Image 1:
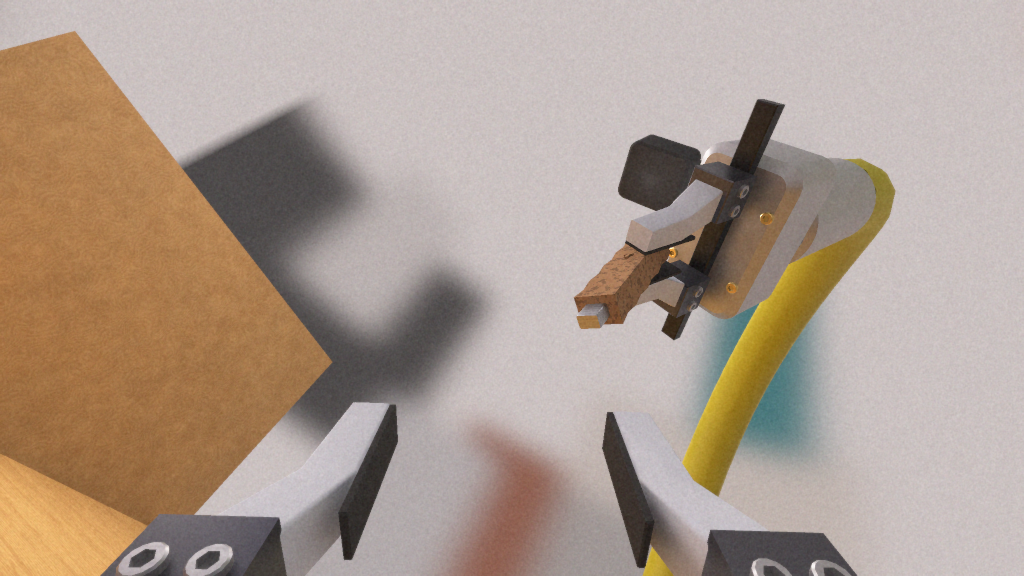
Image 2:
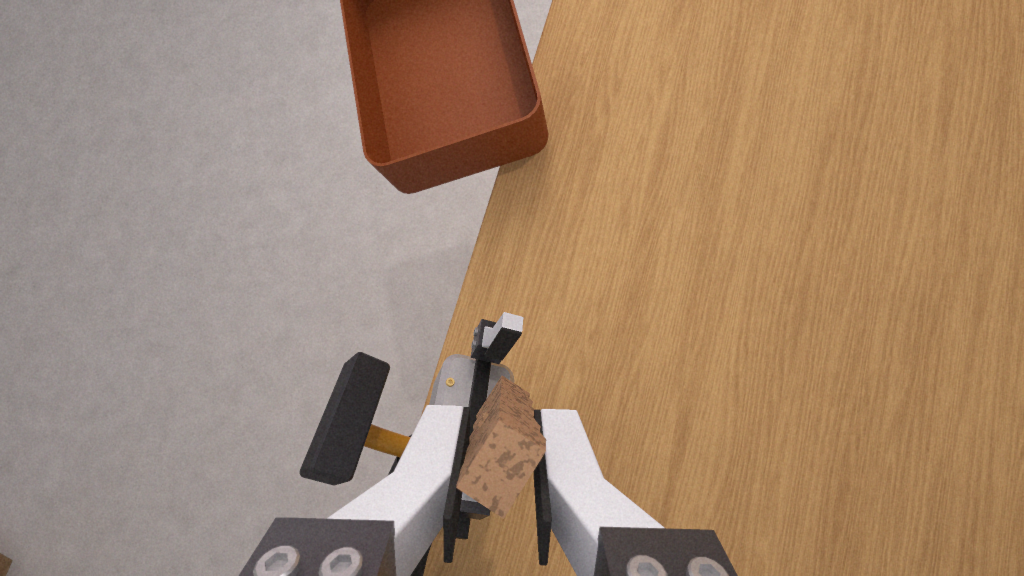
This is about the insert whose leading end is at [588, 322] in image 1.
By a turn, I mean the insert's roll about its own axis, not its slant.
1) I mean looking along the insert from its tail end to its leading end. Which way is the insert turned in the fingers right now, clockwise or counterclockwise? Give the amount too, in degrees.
Clockwise, 31 degrees
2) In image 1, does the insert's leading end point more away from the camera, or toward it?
Toward
